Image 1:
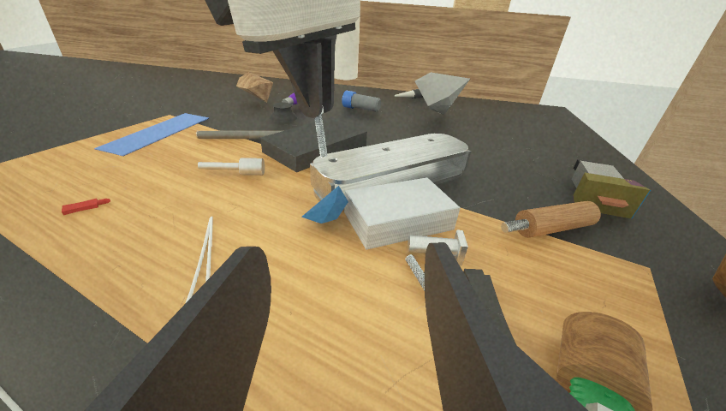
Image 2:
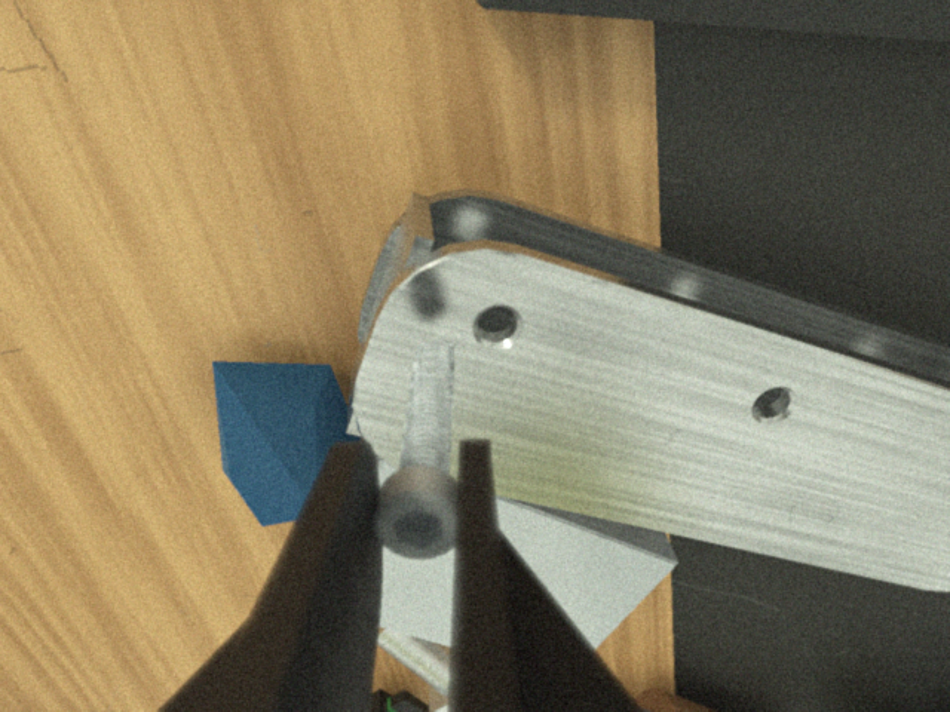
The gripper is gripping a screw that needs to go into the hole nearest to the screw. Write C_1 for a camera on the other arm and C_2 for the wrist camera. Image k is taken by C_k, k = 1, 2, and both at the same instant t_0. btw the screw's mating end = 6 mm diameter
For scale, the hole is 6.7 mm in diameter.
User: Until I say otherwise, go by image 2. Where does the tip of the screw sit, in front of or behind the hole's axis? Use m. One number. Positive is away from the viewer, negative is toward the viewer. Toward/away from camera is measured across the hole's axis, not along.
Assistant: -0.0020

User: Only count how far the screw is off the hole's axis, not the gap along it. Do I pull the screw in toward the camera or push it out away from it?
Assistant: Push it out away from the camera, 2.0 mm.
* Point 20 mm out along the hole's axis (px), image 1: (333, 137)

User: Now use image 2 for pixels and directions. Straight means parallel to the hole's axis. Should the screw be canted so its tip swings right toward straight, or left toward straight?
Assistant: Left

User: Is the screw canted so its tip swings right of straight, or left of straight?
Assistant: Right
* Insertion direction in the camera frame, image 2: [-0.08, -0.52, 0.85]
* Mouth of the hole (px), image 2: (497, 327)
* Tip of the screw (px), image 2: (435, 352)
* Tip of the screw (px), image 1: (323, 155)
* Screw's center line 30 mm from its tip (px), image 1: (318, 119)
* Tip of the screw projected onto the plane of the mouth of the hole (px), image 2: (432, 328)
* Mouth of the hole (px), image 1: (333, 159)
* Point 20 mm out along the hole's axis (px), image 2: (516, 397)
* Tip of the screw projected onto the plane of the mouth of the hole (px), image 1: (323, 163)
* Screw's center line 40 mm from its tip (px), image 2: (418, 527)
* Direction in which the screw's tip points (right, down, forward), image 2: [0.01, -0.45, 0.89]

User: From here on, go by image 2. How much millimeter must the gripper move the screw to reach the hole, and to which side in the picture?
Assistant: 10.4 mm to the right

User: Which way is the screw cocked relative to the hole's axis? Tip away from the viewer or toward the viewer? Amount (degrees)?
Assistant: Away, 5.2°

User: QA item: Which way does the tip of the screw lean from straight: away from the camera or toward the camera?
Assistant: The tip leans 5.2° away from the camera.
